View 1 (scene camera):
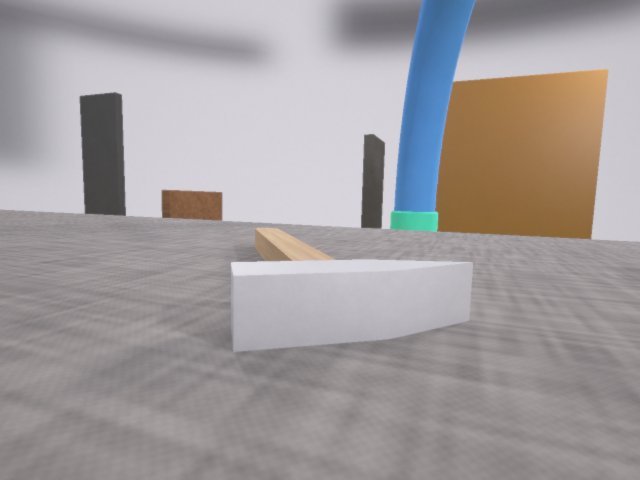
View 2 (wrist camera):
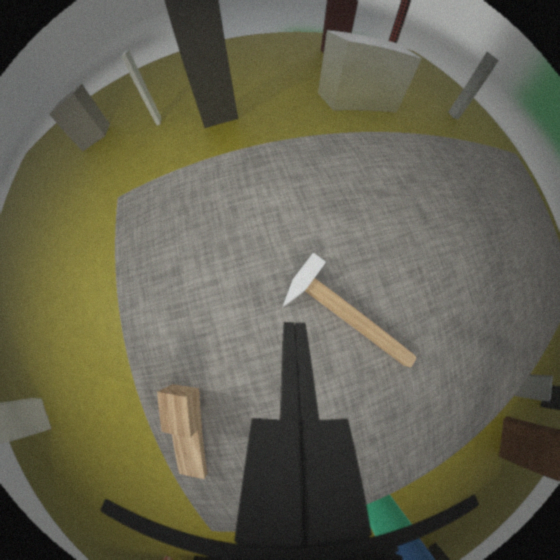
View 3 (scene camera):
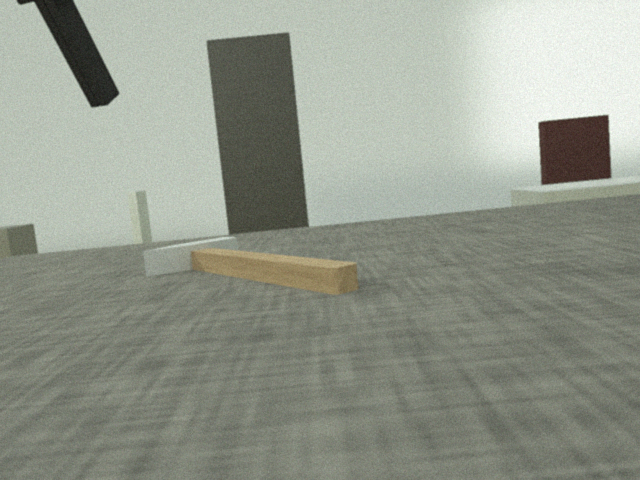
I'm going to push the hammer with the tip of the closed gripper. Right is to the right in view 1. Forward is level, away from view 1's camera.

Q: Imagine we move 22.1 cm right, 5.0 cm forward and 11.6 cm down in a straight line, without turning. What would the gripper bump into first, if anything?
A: The stepped block
